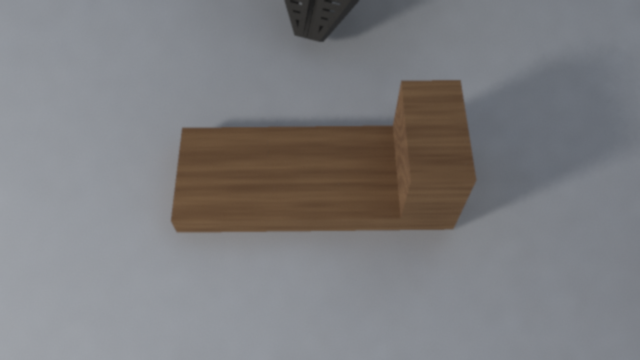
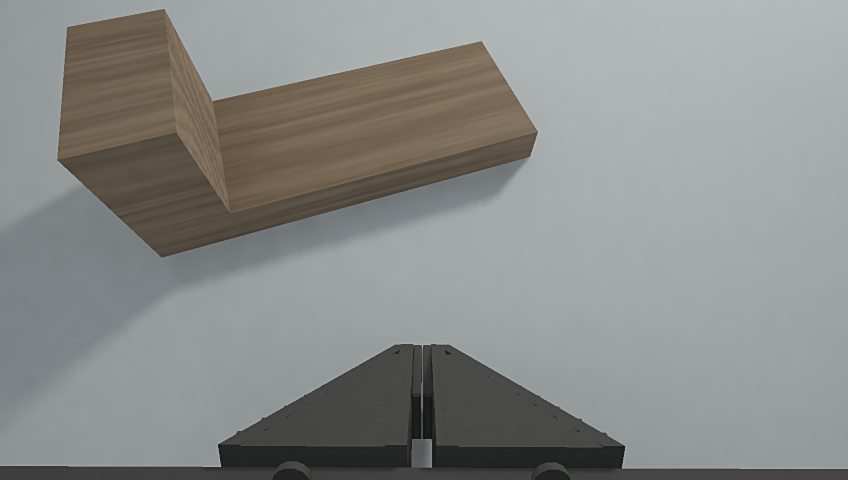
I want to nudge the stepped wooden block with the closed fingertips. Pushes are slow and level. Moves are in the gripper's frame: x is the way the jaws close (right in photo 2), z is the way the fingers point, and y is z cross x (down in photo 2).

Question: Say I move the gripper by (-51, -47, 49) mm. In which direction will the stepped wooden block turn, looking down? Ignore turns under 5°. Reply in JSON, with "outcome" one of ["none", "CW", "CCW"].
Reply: {"outcome": "CW"}

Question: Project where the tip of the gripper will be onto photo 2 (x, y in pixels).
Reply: (262, 149)

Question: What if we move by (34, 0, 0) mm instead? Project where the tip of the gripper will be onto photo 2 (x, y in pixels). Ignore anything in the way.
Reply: (563, 364)

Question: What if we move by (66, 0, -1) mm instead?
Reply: (693, 367)

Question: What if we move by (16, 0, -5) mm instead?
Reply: (492, 376)

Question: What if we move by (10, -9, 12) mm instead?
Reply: (461, 310)
